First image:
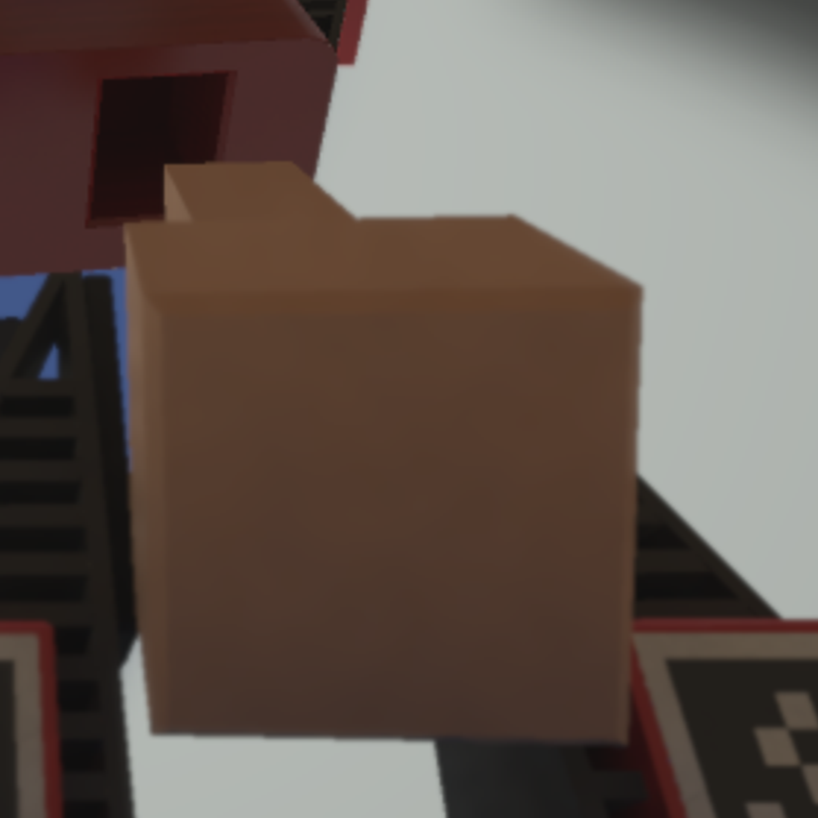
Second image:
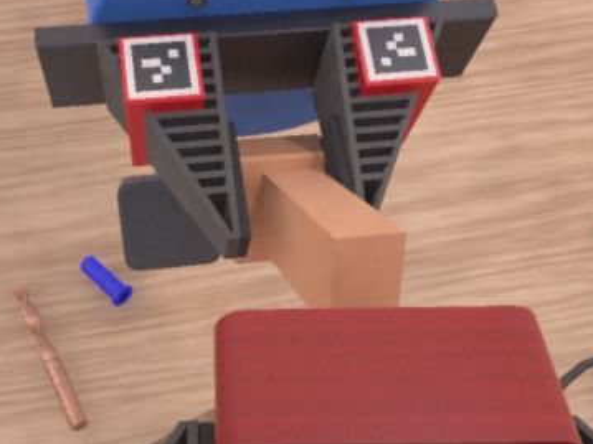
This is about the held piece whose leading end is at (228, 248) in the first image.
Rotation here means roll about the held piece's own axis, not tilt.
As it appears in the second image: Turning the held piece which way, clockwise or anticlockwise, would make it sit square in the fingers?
anticlockwise
